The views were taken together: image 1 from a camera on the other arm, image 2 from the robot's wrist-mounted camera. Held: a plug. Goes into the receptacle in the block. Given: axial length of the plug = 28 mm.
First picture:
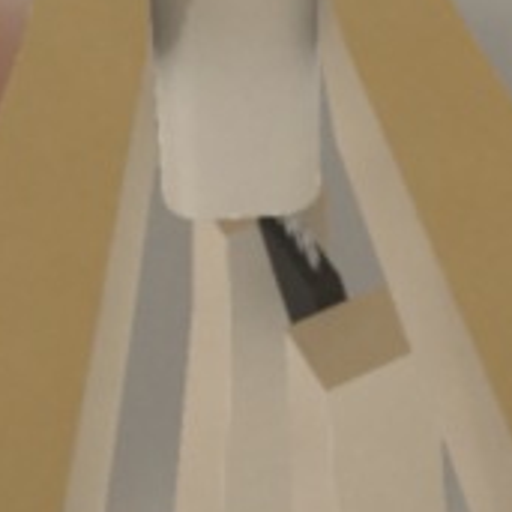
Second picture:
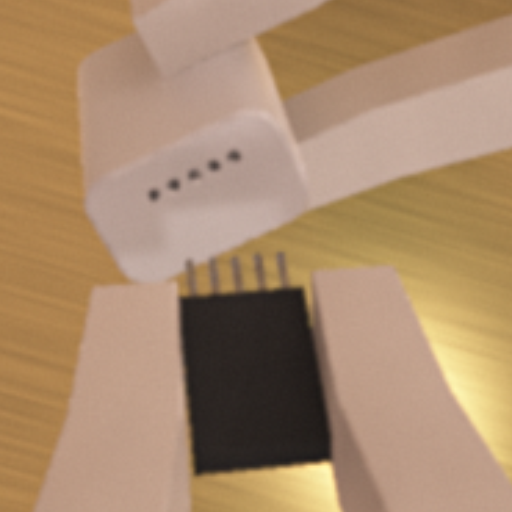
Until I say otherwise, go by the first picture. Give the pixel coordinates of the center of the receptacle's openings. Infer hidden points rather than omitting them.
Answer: (206, 146)
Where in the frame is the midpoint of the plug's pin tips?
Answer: (282, 199)
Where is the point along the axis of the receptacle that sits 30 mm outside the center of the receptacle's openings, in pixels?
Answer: (216, 359)
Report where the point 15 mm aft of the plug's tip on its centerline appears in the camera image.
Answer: (310, 289)
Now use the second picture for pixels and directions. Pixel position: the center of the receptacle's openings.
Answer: (194, 176)
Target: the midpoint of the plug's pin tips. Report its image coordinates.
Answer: (235, 258)
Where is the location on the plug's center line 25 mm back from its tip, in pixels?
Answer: (260, 434)
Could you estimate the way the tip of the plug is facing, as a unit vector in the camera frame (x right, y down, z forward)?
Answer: [-0.10, -0.62, 0.78]
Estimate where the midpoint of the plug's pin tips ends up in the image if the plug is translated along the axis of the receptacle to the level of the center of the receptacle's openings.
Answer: (227, 226)
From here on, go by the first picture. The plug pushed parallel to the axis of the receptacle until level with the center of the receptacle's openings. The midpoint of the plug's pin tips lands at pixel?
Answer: (280, 144)
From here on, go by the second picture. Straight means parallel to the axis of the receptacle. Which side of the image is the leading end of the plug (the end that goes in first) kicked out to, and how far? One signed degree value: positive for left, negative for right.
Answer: -3°
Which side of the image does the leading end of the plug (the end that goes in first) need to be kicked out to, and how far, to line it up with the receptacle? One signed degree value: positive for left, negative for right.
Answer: 3°
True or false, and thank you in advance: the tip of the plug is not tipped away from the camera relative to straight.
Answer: True
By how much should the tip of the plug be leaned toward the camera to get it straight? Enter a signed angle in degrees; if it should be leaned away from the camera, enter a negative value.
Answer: -13°
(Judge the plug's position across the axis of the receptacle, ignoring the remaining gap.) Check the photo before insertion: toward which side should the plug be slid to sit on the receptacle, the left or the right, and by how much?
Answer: The left, 2.5 mm
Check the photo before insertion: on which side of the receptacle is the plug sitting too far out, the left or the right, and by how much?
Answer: The right, 2.5 mm
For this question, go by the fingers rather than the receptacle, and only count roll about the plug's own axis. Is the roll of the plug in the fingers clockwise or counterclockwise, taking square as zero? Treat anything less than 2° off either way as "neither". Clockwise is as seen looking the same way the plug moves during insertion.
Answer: neither
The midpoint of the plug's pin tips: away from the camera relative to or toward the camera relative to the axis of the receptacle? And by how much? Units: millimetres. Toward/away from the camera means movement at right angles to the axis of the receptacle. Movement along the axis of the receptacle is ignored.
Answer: away, 7.4 mm
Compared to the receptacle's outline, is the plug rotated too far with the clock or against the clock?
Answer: with
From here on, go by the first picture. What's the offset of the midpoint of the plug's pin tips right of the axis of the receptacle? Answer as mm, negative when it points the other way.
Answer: 7.8
